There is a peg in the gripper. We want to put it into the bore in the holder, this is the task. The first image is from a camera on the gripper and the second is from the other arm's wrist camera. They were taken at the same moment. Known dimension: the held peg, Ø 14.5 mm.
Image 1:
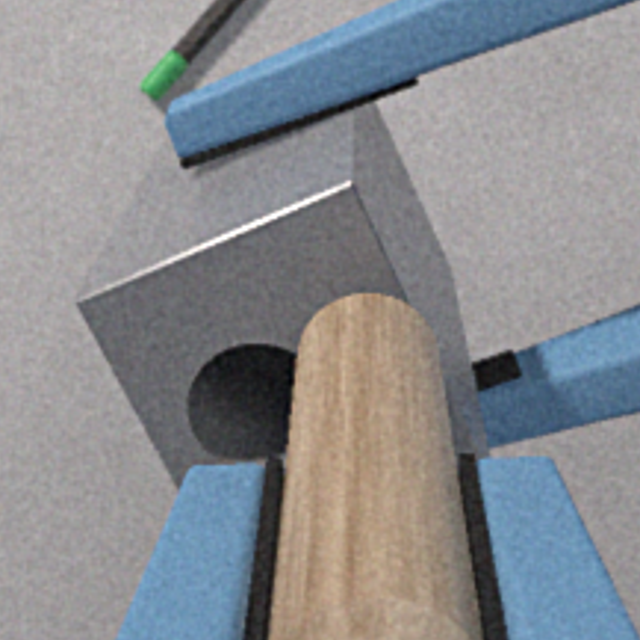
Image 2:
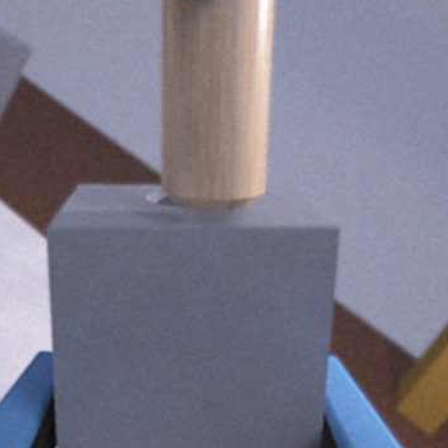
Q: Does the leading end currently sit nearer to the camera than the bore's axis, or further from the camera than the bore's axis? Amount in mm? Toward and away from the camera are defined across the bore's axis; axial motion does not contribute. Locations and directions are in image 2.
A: Nearer, 13.5 mm
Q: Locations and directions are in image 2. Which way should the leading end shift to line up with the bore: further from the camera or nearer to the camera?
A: Further
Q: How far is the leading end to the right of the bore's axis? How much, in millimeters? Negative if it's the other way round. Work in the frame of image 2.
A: +3.2
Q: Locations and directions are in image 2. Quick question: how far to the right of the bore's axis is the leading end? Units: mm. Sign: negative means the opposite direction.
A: +3.2
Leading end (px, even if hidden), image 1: (368, 351)
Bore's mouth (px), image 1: (257, 408)
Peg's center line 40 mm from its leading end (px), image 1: (373, 579)
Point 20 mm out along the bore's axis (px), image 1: (241, 509)
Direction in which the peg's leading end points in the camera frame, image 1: [-0.01, -0.28, 0.96]
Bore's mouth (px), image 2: (191, 197)
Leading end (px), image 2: (212, 203)
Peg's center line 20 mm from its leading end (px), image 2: (216, 56)
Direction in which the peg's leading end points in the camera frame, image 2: [-0.02, 0.97, 0.26]
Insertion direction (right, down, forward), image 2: [-0.02, 0.97, 0.26]
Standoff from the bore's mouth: 1.9 mm
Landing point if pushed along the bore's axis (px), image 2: (211, 216)
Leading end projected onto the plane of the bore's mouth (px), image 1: (367, 343)
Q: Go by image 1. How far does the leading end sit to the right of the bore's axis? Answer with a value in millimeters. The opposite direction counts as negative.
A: +11.1
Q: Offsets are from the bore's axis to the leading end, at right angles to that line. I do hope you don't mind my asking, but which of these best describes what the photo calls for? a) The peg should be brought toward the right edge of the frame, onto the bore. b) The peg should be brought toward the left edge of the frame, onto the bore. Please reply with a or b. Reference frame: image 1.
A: b
